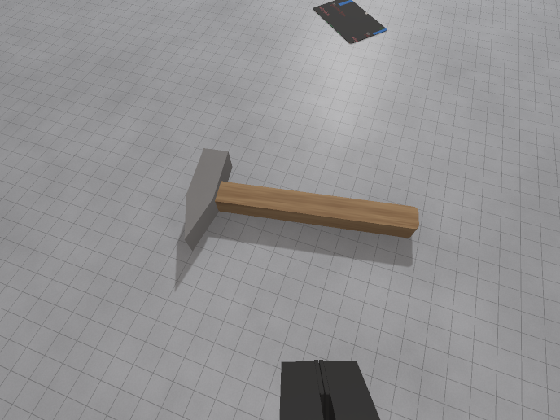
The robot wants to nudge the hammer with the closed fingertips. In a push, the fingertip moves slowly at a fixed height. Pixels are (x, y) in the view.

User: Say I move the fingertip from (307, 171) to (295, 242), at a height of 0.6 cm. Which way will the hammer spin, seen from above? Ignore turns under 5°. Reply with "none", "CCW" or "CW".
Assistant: CW
